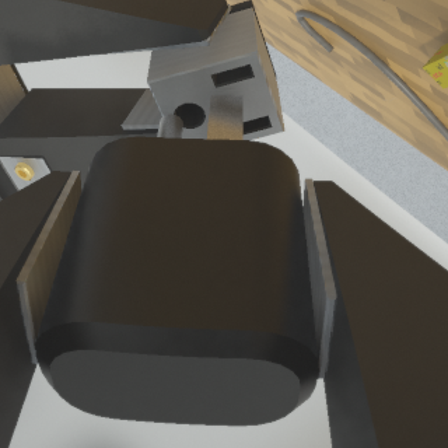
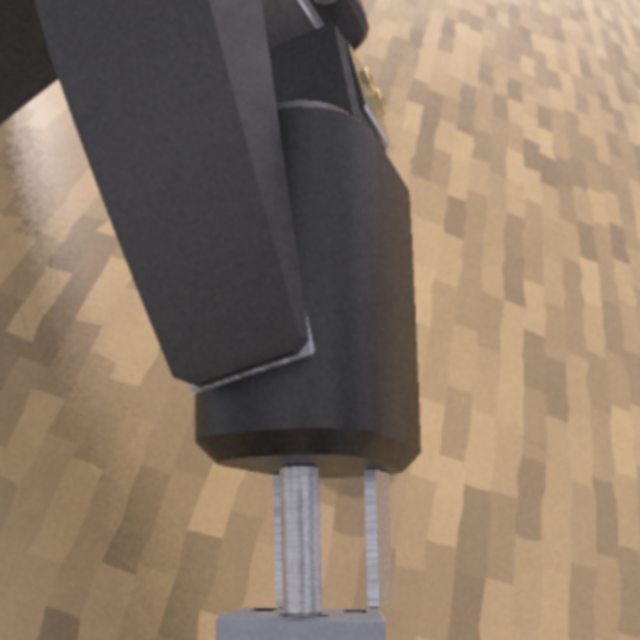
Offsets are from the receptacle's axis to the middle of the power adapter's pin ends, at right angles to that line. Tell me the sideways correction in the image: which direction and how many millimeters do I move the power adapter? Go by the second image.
Left, 1.9 mm
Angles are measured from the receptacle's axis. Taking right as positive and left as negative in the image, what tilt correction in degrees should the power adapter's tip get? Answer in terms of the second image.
-2°
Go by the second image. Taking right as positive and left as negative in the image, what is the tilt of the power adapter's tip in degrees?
2°
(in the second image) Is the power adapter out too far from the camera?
No
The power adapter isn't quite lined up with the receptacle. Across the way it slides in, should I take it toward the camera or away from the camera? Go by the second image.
away
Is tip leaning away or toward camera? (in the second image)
away
